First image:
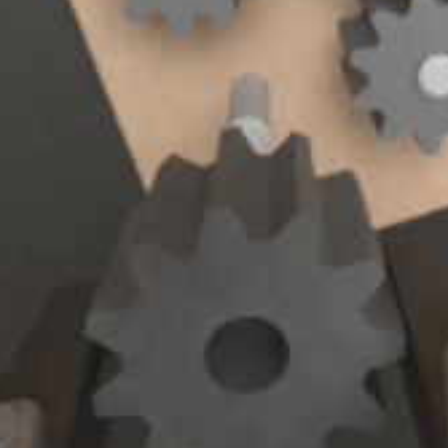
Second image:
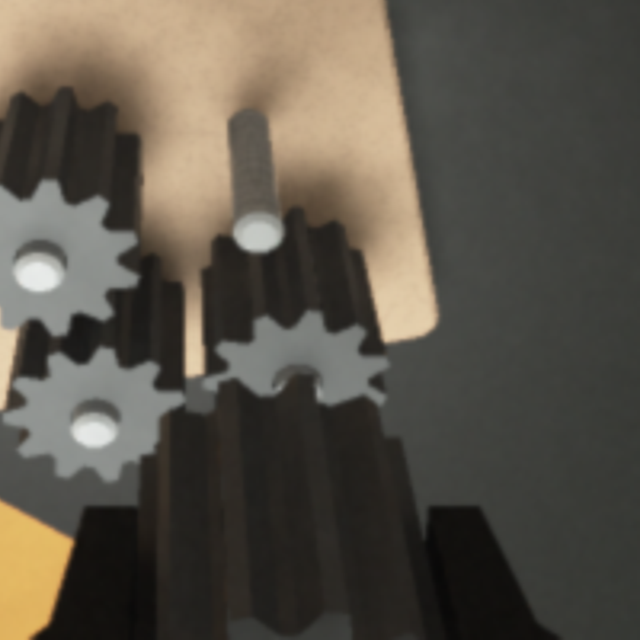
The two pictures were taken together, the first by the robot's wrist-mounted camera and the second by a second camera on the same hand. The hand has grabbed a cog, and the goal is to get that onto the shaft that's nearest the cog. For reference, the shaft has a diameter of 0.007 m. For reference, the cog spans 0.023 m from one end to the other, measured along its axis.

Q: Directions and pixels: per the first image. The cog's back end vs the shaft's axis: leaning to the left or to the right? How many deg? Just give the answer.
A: left, 1°
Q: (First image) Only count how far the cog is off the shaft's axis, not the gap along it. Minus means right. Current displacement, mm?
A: -1 mm
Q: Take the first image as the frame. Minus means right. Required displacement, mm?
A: 1 mm
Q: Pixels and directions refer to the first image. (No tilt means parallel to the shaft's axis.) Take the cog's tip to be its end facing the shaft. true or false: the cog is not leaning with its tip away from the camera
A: false
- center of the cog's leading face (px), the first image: [253, 243]
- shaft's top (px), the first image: [248, 140]
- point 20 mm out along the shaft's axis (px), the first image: [245, 194]
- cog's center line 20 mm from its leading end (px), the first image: [248, 336]
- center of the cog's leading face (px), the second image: [271, 465]
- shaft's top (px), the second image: [259, 236]
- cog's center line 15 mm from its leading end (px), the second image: [285, 612]
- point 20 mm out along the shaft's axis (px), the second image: [271, 352]
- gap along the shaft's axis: 35 mm
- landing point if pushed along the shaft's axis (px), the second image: [250, 239]
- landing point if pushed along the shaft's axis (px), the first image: [255, 136]
